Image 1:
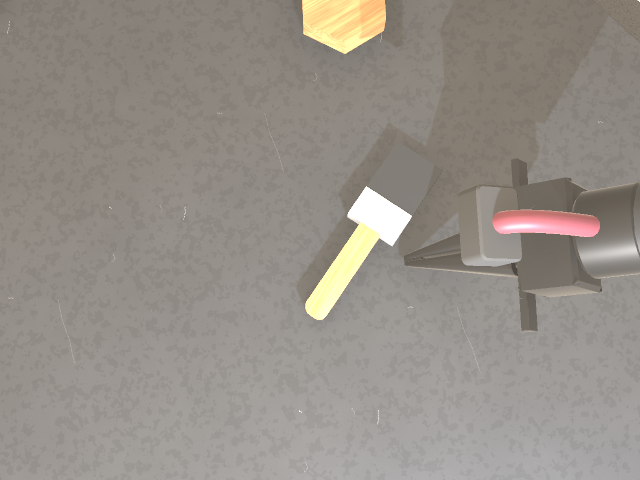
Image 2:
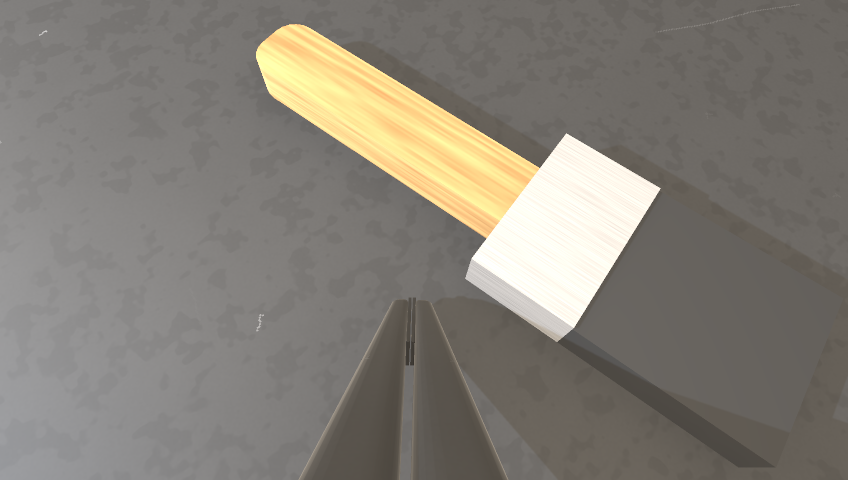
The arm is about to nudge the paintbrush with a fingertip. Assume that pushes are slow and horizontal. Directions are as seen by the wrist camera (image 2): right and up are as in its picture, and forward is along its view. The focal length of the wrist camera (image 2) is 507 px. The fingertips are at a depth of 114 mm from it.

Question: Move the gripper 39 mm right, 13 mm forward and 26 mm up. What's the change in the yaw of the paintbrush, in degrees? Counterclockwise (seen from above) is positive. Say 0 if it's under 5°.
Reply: 0

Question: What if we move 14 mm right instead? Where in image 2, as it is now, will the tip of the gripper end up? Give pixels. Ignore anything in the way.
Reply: (471, 308)
